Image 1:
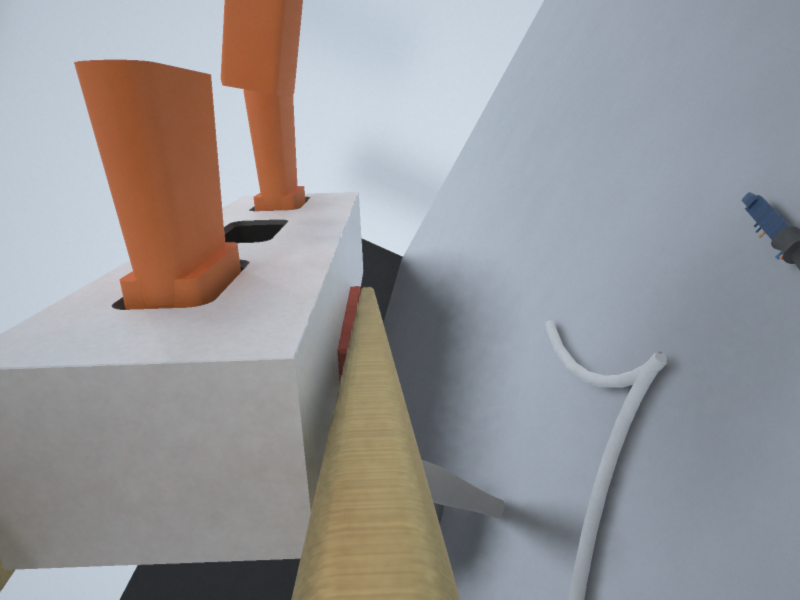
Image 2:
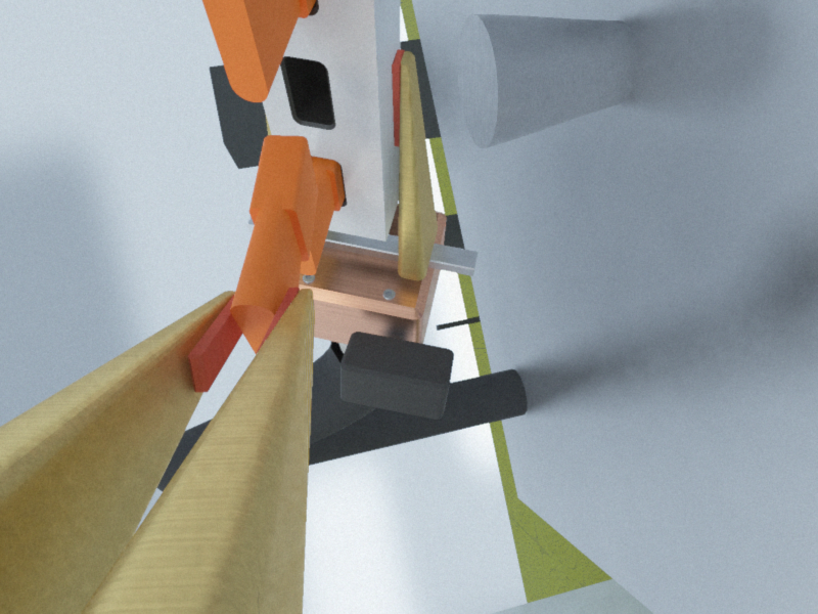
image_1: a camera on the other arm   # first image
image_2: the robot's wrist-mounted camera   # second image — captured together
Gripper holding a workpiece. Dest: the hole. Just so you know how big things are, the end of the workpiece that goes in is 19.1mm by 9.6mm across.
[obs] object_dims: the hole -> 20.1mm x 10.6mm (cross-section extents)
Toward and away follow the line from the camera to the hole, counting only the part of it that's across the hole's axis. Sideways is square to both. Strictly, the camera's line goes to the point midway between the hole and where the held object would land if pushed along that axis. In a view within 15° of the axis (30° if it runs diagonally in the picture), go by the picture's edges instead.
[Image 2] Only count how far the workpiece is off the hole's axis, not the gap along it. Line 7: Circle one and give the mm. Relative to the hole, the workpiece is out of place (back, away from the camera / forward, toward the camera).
Forward, toward the camera, 4.0 mm
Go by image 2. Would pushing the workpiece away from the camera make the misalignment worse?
No
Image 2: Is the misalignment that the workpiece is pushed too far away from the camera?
No
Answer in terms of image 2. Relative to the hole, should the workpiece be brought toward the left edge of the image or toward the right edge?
It should be brought toward the left edge.
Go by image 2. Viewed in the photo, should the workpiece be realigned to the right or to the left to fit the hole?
Left
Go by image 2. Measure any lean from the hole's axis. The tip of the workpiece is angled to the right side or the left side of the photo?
It is angled to the left side.
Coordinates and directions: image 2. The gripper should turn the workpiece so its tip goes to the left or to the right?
So the tip goes to the right.
